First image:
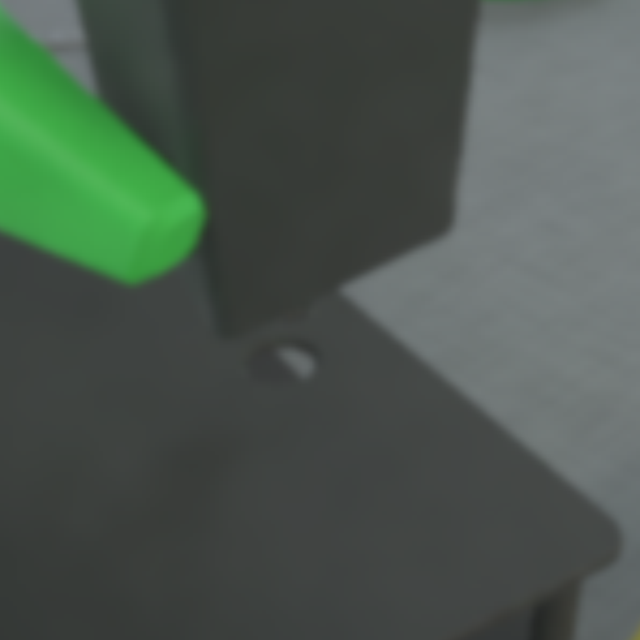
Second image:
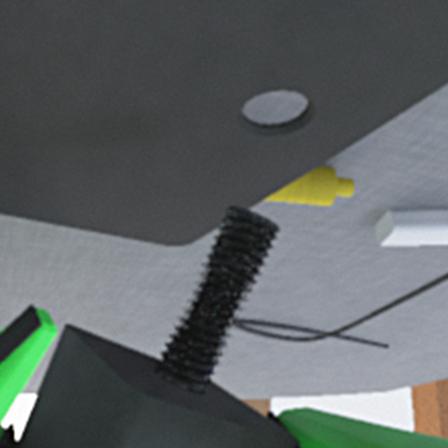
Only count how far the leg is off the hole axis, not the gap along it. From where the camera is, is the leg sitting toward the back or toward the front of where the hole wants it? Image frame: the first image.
front
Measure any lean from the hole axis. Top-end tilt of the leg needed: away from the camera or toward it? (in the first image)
The top end needs tilting 31.4° away from the camera.
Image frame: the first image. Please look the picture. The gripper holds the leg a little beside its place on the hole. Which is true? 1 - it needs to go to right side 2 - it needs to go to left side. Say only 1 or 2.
2
